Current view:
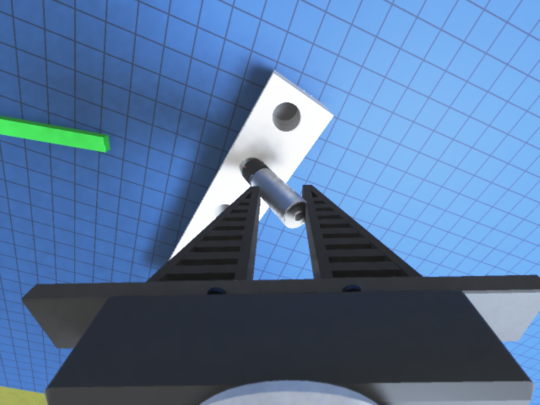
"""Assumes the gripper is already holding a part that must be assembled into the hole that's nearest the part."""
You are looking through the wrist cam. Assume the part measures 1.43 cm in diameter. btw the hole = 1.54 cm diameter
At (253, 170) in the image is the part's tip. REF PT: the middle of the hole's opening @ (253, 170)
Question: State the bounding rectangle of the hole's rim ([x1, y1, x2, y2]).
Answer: [240, 158, 265, 182]
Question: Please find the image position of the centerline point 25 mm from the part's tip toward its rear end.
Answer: (272, 189)
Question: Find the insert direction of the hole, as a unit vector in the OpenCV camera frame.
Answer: [0.00, -0.51, 0.86]
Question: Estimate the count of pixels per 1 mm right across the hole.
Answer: 1.7
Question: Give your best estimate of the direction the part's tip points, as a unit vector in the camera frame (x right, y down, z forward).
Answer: [-0.46, -0.50, 0.73]
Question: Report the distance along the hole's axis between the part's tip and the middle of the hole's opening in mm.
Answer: 3.2 mm
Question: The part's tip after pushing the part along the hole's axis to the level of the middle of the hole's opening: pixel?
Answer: (253, 168)
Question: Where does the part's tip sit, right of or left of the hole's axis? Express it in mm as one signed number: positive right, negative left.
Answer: 0.1
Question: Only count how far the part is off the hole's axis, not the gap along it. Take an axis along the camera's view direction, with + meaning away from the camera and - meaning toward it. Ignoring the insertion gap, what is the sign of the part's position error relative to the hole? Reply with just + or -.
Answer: -
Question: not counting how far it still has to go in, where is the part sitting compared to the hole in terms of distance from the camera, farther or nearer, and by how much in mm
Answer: nearer, 1.7 mm
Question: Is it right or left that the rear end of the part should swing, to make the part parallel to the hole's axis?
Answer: left
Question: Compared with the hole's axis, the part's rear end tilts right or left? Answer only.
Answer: right
